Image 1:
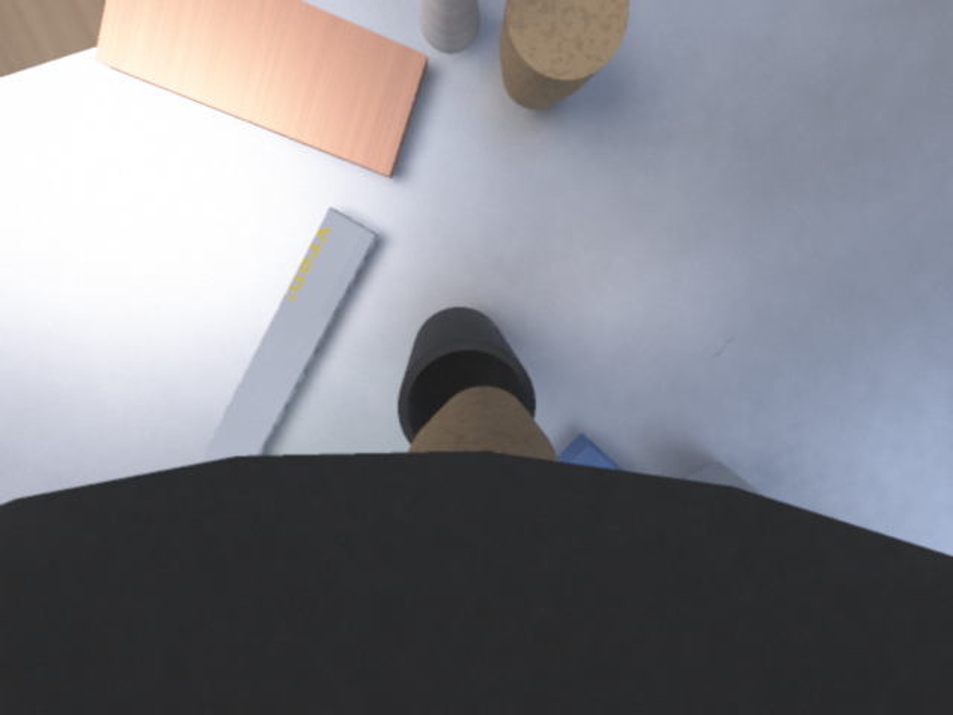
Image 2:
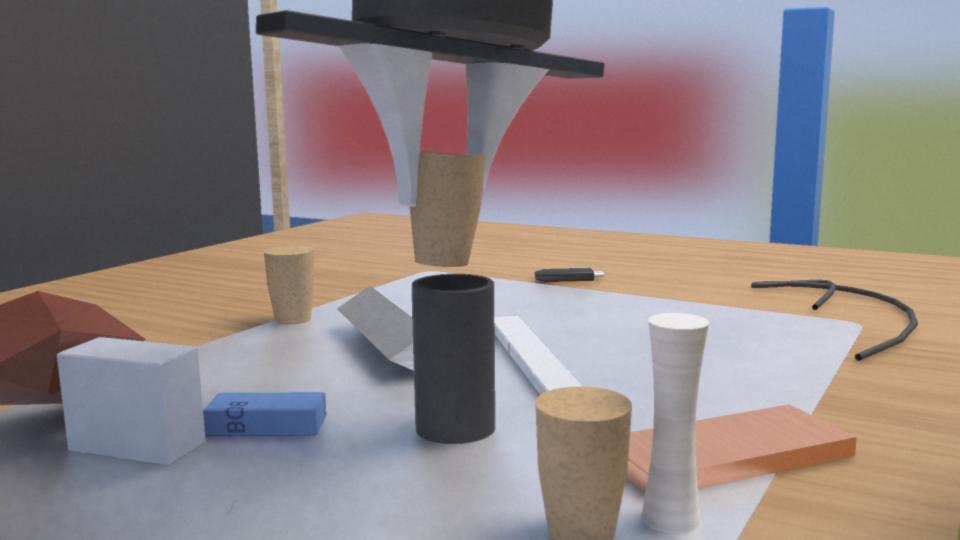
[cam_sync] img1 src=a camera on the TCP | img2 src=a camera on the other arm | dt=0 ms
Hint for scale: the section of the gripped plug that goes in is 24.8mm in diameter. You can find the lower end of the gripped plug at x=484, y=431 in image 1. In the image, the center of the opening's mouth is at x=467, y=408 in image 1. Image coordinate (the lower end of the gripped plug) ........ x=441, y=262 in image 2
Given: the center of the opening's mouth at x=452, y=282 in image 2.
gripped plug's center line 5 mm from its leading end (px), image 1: x=483, y=441
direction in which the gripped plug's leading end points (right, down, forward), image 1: [0.04, -0.23, 0.97]
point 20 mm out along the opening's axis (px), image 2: x=451, y=226
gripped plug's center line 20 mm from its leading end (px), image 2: x=445, y=206
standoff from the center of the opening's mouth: 7 mm
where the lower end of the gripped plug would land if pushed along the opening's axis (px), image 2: x=442, y=282
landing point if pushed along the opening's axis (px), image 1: x=481, y=419

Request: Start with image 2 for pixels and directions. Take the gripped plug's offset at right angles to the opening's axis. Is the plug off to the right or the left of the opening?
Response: It's off to the left.

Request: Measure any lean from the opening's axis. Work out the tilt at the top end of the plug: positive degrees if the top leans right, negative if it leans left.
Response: +5°

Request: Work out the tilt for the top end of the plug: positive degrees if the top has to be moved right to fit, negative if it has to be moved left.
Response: -5°

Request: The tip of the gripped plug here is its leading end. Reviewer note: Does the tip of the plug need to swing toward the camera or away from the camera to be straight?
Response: The tip needs to swing 4° away from the camera.

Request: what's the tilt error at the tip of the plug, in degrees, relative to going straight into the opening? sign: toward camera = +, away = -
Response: +4°

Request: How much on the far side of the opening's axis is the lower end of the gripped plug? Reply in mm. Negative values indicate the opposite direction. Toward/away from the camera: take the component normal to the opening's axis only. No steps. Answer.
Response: 0

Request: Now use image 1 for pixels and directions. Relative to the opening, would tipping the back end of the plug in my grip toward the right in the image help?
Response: Yes

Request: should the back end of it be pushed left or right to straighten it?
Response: right
